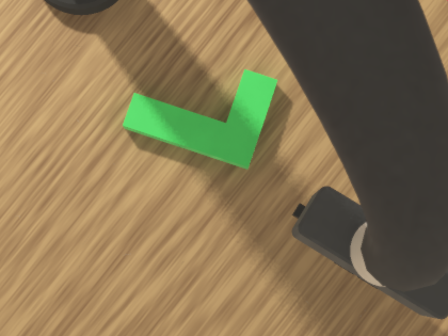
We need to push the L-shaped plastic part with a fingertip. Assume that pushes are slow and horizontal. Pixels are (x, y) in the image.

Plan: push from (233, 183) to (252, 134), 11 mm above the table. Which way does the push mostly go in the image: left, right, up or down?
up

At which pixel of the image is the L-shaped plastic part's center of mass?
(209, 122)

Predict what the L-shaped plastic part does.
It slides, and turns counterclockwise by about 25° (seen from above).
